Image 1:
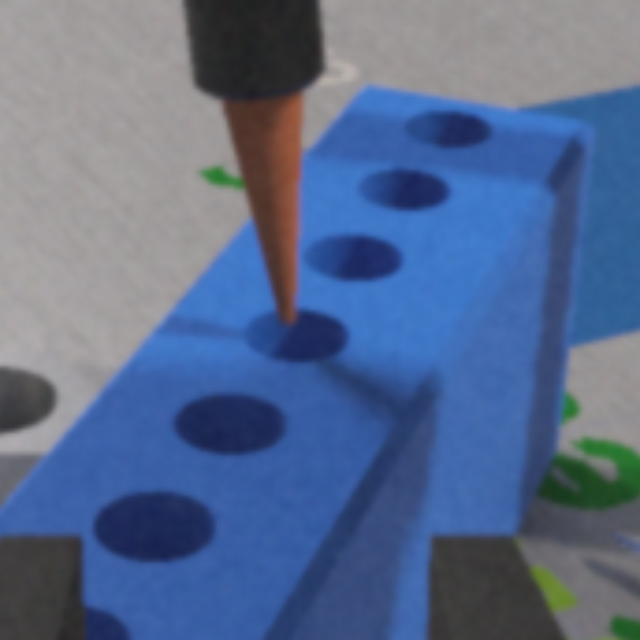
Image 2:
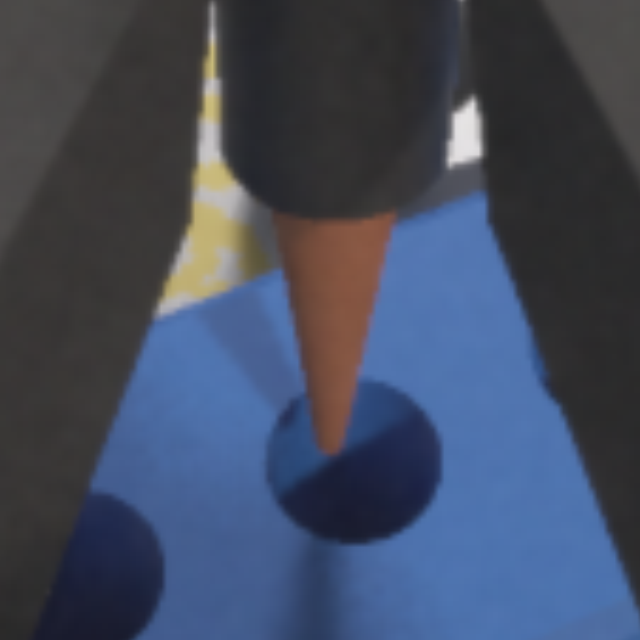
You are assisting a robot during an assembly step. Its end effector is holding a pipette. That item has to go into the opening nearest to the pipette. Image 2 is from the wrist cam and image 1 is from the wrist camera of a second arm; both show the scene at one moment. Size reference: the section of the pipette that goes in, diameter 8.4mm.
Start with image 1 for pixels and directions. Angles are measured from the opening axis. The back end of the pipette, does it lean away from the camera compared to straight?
Yes
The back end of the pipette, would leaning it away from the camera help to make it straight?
No
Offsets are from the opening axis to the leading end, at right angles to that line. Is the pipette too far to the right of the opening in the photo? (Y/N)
N
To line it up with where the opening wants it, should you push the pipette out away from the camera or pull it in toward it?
Push out
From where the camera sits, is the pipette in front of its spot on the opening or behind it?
in front
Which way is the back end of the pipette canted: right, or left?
It's canted left.
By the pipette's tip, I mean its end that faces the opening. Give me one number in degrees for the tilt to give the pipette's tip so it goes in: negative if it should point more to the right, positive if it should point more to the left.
+7.7°
